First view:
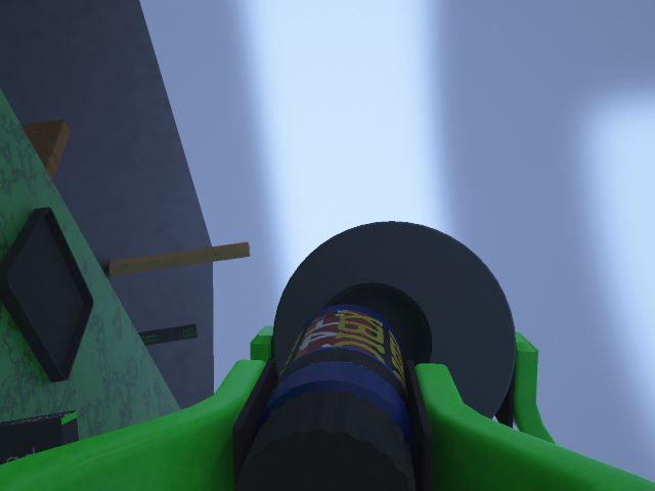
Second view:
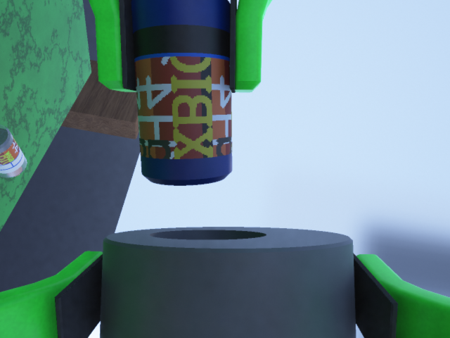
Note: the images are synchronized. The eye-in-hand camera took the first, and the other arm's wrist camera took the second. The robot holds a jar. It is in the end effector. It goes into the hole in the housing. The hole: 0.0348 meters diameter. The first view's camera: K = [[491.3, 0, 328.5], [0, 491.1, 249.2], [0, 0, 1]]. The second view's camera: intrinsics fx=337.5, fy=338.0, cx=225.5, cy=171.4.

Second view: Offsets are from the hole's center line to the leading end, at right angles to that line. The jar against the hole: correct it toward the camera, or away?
away
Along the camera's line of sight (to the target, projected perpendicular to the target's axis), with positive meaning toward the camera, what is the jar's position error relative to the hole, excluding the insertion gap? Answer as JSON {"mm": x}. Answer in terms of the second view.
{"mm": 1.1}
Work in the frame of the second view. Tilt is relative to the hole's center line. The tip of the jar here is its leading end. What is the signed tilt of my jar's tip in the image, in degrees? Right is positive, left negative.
2°
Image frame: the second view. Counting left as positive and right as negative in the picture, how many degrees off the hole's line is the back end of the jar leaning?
2°
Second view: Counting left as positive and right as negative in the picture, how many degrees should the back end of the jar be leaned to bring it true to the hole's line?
-2°
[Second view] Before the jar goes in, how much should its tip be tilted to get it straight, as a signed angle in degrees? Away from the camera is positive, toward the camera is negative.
-16°
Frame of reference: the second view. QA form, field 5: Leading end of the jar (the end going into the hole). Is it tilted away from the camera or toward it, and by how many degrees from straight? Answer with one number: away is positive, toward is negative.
16°
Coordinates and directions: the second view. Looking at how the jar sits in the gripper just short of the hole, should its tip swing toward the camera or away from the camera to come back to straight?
Its tip should swing 16° toward the camera.
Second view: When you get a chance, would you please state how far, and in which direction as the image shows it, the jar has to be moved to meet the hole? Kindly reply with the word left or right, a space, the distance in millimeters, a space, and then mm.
right 6.4 mm
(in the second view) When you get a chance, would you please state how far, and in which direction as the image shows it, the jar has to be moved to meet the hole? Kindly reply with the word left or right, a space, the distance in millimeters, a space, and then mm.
right 6.4 mm
